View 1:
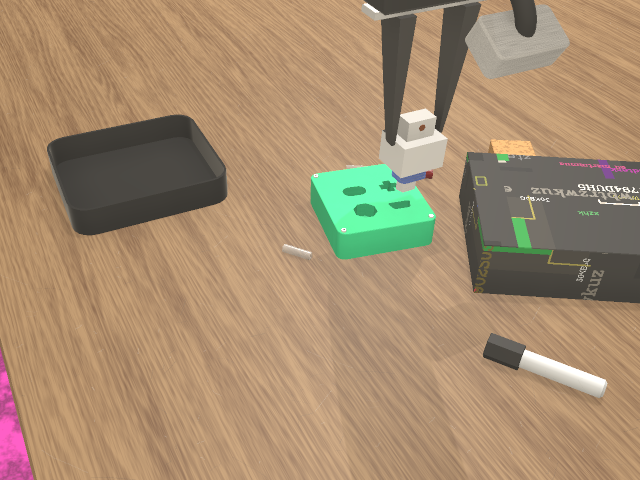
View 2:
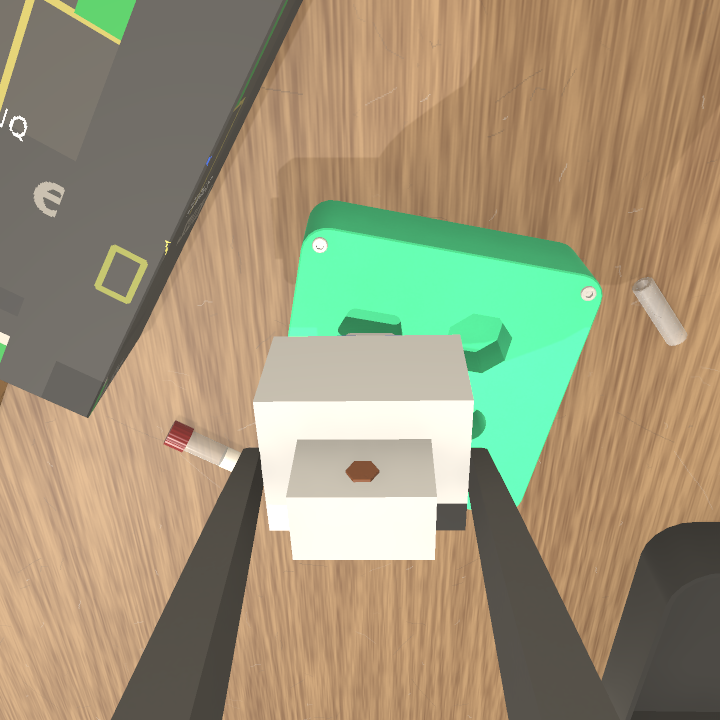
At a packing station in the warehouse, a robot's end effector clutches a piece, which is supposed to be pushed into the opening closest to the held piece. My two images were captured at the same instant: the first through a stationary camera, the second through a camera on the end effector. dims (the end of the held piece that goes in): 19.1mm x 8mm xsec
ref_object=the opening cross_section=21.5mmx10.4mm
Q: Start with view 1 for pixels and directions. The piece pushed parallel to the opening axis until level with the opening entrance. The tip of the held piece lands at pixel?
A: (403, 207)

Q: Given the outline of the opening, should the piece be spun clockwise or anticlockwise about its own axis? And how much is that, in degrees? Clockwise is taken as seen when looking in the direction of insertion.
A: Clockwise, 12°

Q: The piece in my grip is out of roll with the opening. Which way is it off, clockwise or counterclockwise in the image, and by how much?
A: Counterclockwise, by 12°.

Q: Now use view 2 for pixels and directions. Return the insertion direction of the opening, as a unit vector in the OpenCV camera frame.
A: [0.00, -0.50, 0.87]

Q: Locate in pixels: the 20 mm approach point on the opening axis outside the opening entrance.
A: (373, 356)

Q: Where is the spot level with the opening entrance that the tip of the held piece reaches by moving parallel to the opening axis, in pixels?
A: (370, 313)

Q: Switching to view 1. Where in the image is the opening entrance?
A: (400, 204)

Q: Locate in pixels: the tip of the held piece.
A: (406, 188)

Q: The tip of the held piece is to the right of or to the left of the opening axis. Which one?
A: Right

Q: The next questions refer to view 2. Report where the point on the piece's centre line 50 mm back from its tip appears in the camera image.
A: (365, 449)

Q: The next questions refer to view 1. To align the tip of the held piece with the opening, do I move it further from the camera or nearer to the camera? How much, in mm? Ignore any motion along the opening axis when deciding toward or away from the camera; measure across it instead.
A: Further, 3.2 mm

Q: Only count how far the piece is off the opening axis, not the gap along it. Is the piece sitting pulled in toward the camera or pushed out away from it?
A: Pulled in toward the camera, 3.2 mm.

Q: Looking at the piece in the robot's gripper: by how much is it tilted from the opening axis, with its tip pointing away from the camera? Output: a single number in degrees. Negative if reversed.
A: -1

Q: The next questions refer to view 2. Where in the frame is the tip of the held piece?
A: (370, 344)

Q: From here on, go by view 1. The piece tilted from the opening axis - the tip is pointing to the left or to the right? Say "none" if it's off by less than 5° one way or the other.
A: none

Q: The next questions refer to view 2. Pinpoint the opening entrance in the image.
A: (372, 326)

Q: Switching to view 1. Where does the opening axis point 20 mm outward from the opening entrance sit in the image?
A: (402, 187)

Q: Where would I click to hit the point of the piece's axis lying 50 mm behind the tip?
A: (413, 141)

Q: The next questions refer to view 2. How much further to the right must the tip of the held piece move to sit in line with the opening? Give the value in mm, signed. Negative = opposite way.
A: +0.7
